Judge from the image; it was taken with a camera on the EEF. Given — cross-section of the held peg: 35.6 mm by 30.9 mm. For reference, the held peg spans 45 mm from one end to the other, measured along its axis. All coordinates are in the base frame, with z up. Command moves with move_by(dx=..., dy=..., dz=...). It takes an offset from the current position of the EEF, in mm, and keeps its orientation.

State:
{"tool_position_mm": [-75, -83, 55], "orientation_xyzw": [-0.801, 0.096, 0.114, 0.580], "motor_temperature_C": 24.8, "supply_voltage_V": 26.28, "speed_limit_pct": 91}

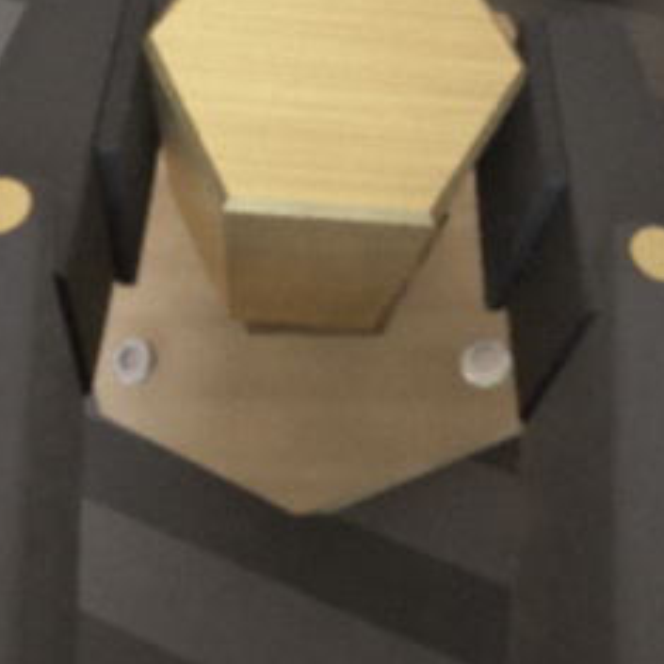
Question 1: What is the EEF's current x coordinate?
-75 mm
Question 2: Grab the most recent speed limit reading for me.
91%
